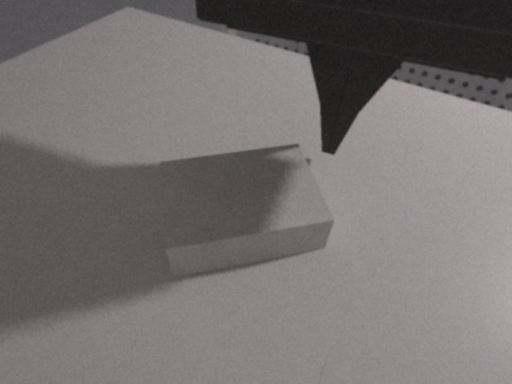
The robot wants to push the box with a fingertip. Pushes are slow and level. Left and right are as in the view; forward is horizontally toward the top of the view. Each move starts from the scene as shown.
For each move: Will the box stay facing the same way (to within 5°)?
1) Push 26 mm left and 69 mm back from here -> No.
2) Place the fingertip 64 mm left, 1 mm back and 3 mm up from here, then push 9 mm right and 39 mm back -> Yes.
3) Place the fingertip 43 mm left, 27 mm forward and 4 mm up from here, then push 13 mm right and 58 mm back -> No.
